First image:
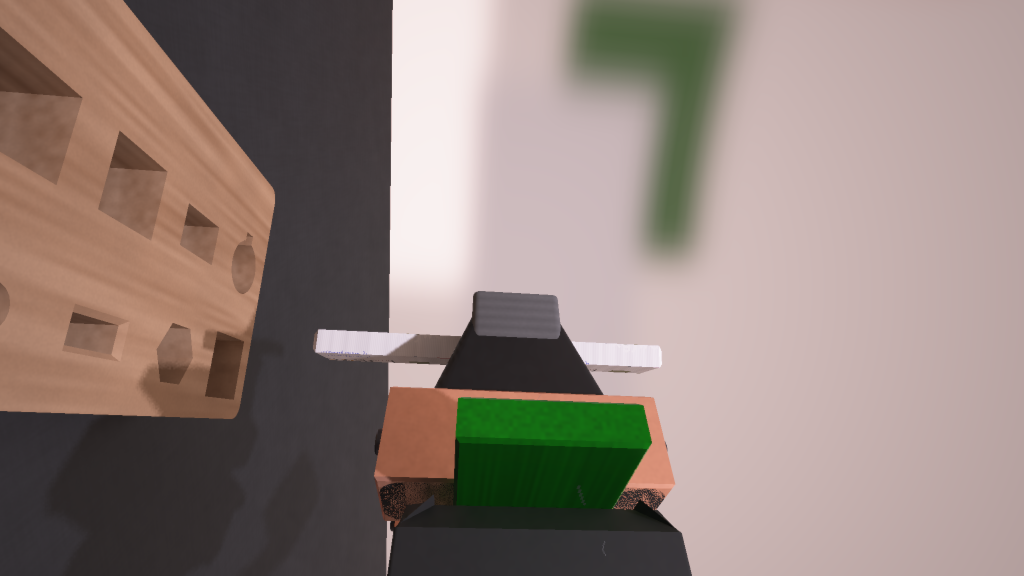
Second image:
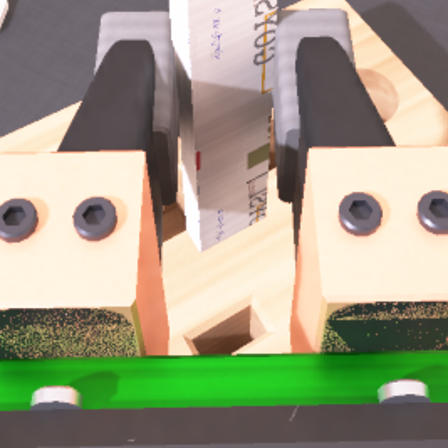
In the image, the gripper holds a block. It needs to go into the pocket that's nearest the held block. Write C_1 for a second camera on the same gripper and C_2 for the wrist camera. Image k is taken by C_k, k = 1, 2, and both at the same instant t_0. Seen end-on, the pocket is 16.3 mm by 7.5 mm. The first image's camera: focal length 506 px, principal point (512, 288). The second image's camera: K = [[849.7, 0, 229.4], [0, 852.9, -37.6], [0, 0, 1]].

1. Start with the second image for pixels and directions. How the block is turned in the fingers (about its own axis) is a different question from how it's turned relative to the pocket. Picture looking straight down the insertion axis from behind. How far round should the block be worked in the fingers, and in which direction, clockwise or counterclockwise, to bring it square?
29° clockwise
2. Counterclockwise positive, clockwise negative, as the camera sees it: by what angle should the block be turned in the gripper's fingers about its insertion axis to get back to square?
-29°
